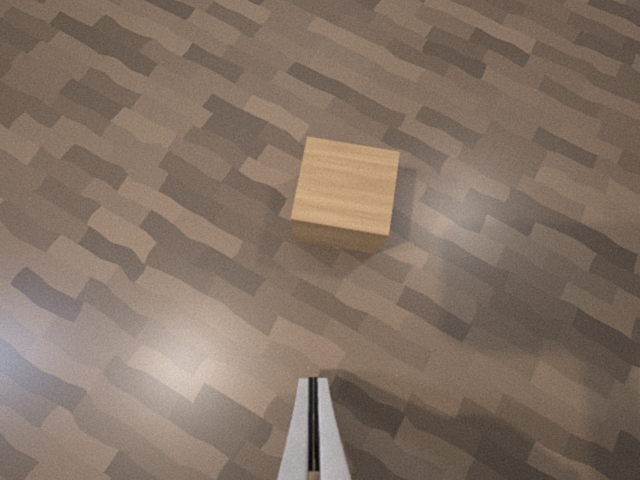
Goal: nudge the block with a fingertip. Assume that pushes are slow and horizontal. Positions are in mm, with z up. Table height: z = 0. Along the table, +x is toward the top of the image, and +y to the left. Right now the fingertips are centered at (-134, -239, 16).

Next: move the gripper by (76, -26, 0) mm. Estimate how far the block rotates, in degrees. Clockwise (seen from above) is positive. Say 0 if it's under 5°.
-37

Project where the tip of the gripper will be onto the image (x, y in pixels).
(372, 203)

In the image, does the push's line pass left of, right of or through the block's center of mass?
Right of it
